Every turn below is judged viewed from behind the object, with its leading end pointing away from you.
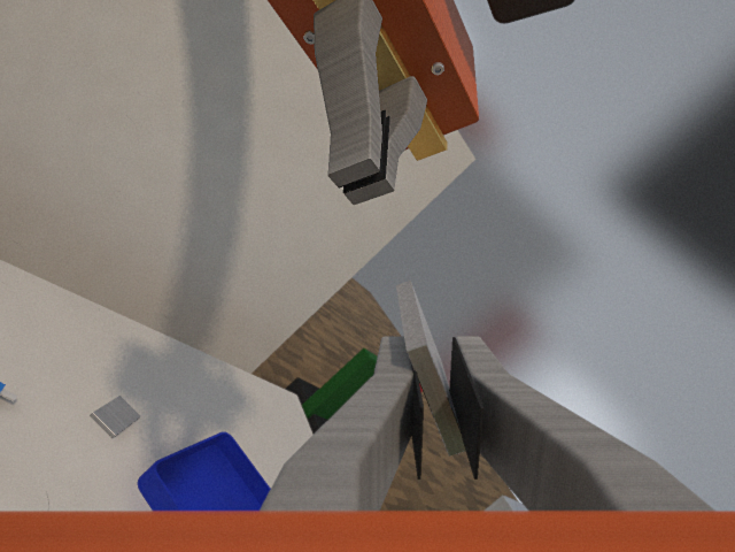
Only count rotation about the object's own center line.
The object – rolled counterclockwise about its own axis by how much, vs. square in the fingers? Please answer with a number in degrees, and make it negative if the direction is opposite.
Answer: +21
